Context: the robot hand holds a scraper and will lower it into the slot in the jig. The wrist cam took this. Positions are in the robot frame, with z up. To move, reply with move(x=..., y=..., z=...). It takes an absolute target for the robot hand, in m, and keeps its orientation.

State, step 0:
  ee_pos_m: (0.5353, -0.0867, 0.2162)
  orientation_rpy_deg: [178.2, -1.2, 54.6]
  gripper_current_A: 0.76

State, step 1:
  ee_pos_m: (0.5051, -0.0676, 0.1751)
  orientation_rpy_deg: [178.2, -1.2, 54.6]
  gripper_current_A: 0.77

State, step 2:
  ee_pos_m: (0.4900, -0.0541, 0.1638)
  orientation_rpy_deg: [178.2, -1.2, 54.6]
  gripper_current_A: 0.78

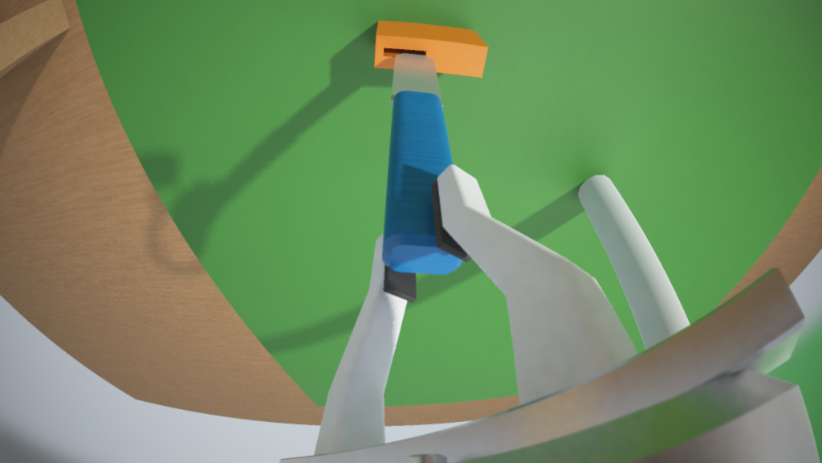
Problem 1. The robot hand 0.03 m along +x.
move(x=0.5200, y=-0.0541, z=0.1638)

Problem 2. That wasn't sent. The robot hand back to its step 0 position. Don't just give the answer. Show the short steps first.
Now at (0.4900, -0.0541, 0.1638)
Move by (0.0453, -0.0326, 0.0524)
x: 0.4900 + 0.0453 = 0.5353
y: -0.0541 - 0.0326 = -0.0867
z: 0.1638 + 0.0524 = 0.2162
Final answer: move(x=0.5353, y=-0.0867, z=0.2162)
